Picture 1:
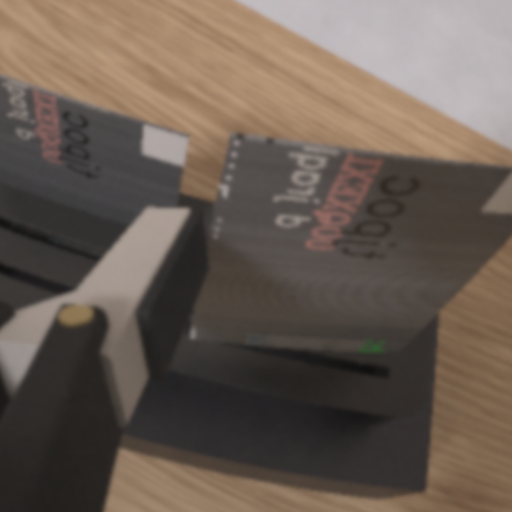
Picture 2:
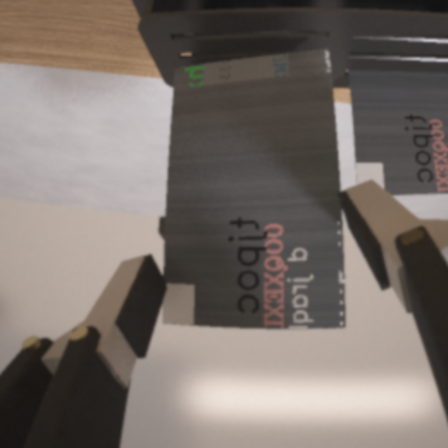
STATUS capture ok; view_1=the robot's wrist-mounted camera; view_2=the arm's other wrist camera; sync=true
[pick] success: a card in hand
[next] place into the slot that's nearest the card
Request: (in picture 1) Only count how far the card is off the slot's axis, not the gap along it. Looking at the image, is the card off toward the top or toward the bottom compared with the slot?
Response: It's off toward the bottom of the image.

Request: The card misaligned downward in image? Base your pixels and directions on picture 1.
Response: Yes

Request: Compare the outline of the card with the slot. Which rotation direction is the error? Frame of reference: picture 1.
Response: Counterclockwise

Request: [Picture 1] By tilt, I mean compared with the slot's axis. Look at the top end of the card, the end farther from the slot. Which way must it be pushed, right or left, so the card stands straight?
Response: Right

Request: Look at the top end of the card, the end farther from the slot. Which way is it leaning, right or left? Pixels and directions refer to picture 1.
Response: Left

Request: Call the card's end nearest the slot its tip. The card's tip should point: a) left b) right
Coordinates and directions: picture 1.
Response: a

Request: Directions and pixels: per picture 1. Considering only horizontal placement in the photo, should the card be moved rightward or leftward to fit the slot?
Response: It should be moved rightward.

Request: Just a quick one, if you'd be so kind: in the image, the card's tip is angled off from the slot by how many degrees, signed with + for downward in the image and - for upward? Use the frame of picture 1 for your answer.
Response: +3°

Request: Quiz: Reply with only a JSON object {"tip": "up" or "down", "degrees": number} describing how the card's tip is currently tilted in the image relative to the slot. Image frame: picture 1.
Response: {"tip": "down", "degrees": 3}
